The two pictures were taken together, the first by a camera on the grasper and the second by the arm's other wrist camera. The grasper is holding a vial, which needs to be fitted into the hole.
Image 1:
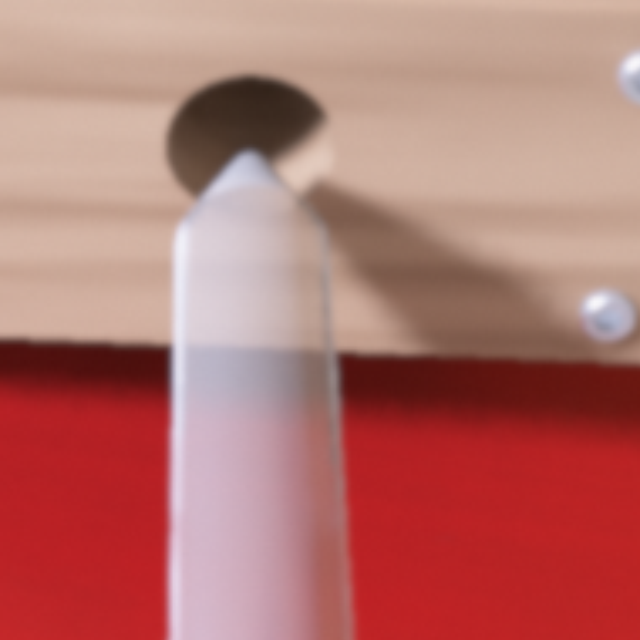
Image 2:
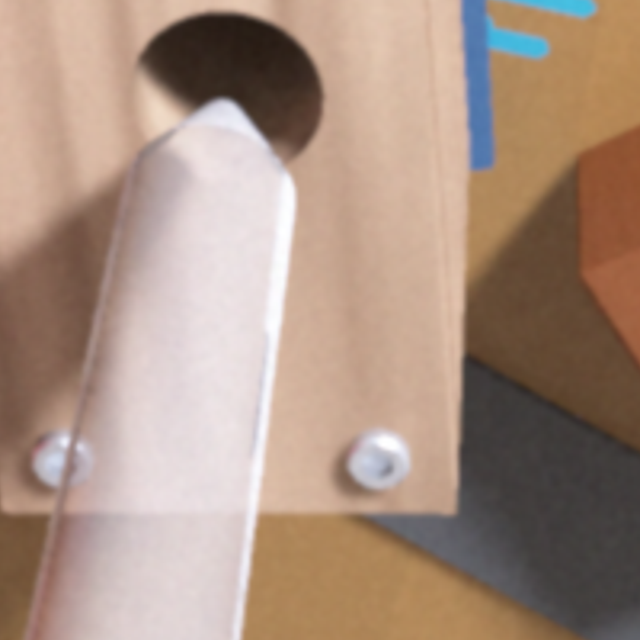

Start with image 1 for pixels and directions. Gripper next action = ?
It's lined up and straight, so guide it straight in.
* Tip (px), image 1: (250,168)
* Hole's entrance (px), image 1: (250,146)
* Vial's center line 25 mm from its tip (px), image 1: (255,365)
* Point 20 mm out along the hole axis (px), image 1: (253,297)
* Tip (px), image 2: (222,118)
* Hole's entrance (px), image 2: (226,96)
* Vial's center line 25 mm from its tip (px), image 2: (187,321)
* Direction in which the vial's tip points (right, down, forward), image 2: [0.15, -0.43, 0.89]
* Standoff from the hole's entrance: 3.0 mm
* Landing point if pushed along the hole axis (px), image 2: (225,96)
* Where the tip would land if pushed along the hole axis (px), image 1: (250,147)
